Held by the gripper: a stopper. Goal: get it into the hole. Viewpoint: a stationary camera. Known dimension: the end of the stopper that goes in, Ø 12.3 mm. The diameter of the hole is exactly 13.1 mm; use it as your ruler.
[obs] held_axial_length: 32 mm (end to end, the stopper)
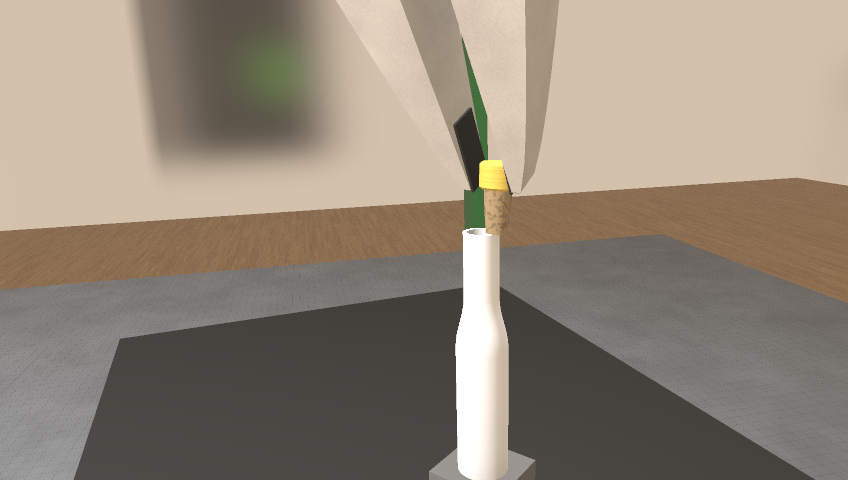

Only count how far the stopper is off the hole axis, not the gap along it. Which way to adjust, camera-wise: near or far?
Far.
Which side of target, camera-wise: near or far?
Near.
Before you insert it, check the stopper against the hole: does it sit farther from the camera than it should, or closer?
Closer
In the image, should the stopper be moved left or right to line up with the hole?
Left
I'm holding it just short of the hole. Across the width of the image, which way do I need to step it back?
To the left.
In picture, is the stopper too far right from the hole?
Yes
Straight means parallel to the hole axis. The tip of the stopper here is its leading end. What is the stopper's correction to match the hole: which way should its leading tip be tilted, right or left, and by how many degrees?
Right, 3 degrees
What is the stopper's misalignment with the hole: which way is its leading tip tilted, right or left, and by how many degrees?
Left, 3 degrees
